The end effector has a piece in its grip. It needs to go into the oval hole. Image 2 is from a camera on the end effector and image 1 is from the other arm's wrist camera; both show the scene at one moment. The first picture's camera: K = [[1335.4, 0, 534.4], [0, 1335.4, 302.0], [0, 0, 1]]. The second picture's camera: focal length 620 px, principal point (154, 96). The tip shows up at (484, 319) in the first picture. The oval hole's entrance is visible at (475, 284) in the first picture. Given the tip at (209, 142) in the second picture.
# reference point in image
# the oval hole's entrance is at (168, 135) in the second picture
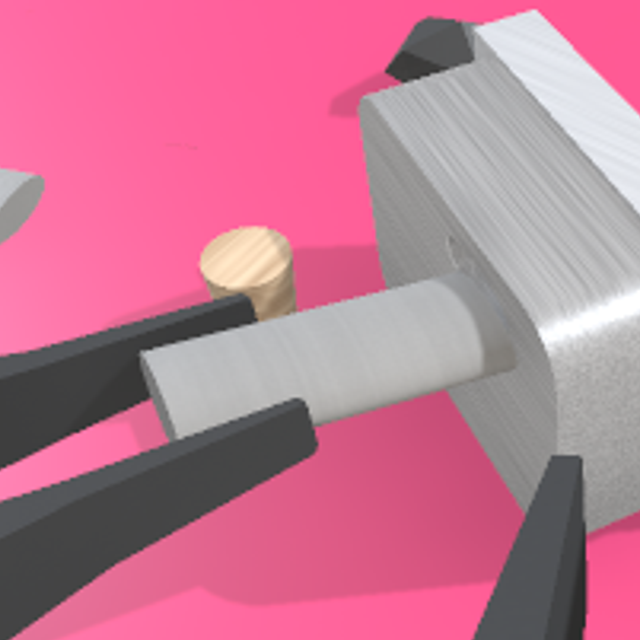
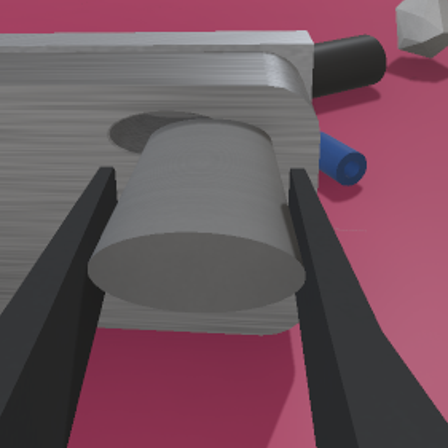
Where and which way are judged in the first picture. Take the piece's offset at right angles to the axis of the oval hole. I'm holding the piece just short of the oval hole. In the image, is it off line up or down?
down
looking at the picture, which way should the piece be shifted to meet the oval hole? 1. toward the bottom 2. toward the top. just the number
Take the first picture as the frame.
2
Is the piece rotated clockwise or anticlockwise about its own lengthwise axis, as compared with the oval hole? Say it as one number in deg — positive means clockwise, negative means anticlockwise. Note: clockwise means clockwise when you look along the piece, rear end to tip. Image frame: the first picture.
-0.4
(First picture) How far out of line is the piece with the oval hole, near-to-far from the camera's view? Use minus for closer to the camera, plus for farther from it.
-5.9 mm
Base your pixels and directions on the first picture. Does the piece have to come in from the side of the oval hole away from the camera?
No
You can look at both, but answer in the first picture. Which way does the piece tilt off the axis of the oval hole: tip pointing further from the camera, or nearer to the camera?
further
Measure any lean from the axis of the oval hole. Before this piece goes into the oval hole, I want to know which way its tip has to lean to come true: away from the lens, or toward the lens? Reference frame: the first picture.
Toward the lens
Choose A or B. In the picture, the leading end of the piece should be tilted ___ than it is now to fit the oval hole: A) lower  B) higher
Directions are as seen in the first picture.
B
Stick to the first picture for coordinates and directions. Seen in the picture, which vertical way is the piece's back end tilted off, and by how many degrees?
Up, 5.2°
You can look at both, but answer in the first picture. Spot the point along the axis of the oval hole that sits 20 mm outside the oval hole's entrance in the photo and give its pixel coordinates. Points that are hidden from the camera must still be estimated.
(377, 320)
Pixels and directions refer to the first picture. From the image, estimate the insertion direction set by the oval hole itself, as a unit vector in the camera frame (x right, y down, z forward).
[0.89, -0.34, 0.31]
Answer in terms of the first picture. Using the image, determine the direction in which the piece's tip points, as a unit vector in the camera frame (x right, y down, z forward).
[0.88, -0.24, 0.40]
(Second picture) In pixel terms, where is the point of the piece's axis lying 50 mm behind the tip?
(198, 239)
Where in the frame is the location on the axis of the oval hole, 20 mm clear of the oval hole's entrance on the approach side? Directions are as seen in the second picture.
(159, 176)
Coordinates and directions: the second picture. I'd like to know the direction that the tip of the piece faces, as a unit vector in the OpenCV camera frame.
[0.12, -0.19, 0.97]
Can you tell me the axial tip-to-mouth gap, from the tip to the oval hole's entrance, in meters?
0.0025 m
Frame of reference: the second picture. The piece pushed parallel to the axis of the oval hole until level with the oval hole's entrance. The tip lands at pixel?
(209, 137)
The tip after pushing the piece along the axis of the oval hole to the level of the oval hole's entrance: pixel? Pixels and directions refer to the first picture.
(497, 314)
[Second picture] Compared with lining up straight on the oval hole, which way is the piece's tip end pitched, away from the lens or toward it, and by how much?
Away from the lens, 7.4°
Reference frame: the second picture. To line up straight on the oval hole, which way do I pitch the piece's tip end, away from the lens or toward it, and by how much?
Toward the lens, 7.4°
